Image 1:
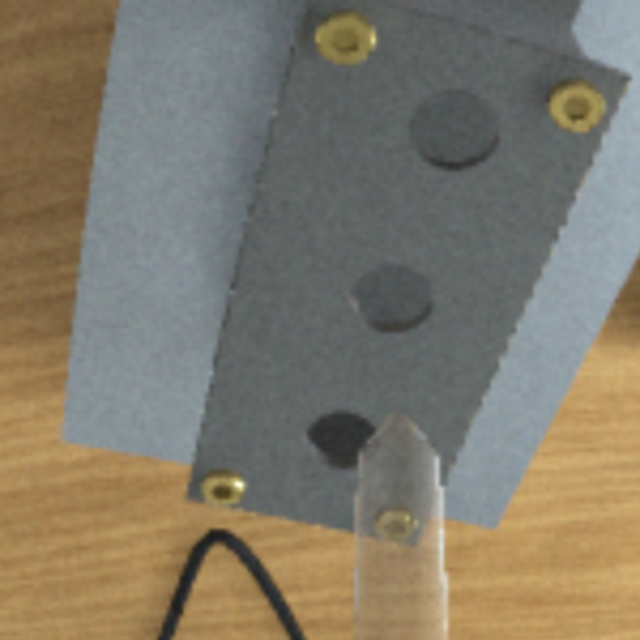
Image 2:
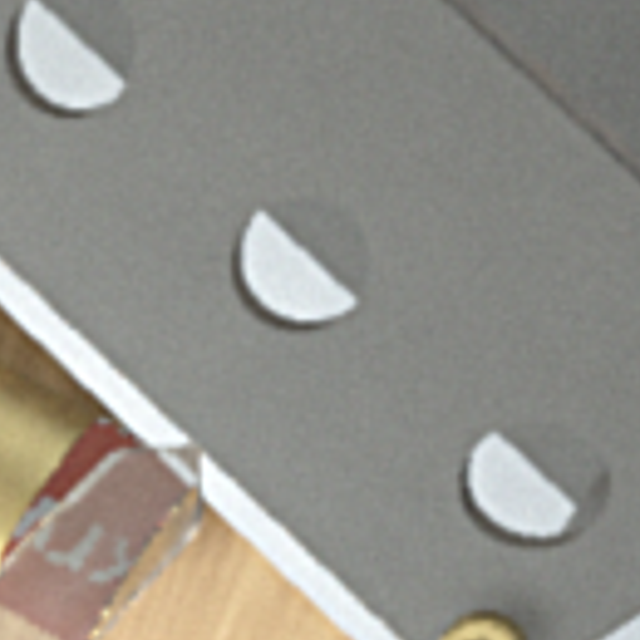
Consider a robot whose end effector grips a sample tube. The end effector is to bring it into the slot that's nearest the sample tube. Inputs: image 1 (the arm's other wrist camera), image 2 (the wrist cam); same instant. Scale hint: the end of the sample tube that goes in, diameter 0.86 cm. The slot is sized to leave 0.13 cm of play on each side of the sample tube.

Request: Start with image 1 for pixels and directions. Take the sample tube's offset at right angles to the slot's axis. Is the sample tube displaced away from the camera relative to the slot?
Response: No
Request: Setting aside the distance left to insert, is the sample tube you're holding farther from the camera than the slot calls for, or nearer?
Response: Nearer
